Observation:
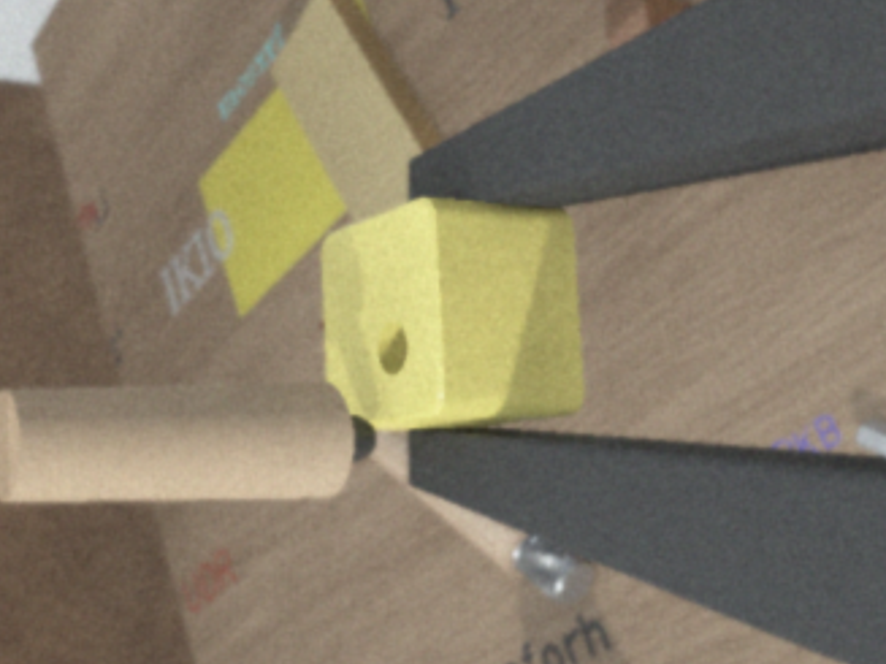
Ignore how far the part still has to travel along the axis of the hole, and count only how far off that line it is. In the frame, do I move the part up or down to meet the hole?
up
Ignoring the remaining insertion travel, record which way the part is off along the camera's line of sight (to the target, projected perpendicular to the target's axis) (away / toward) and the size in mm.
Away, 2 mm
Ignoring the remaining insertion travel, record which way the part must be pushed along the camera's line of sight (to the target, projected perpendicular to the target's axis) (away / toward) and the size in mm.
Toward, 2 mm
